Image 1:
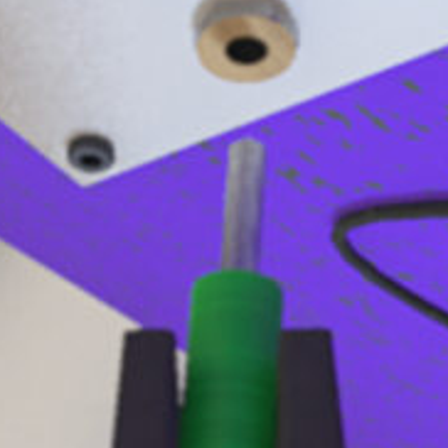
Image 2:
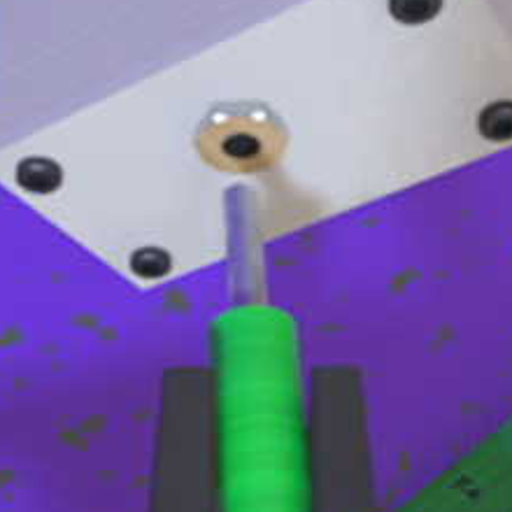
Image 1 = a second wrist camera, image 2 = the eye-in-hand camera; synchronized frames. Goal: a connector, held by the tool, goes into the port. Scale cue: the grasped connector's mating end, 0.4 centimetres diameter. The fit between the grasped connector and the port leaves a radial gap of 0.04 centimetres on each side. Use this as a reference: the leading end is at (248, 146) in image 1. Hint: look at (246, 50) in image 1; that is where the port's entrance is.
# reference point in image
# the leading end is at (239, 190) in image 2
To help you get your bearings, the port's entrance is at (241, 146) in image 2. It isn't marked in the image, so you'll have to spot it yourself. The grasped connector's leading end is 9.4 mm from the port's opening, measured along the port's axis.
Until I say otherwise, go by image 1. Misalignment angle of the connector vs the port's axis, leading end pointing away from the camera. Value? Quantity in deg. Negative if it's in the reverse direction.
0
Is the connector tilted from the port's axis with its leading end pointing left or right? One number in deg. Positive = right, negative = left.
3
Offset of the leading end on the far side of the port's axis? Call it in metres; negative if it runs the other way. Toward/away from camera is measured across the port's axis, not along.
0.0040
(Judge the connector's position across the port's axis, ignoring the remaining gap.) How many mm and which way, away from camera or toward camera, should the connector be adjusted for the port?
4.0 mm toward the camera.
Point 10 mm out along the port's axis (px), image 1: (245, 127)
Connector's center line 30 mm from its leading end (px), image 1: (230, 401)
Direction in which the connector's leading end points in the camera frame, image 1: [0.07, -0.91, 0.41]
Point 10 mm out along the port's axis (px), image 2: (242, 217)
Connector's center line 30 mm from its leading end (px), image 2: (259, 432)
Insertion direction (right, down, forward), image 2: [-0.02, -0.91, 0.42]
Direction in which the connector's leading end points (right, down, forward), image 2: [-0.07, -0.91, 0.42]
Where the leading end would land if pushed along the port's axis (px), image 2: (238, 123)
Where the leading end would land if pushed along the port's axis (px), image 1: (249, 75)
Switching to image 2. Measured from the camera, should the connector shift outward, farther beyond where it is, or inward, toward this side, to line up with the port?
Outward
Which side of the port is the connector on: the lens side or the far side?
the lens side
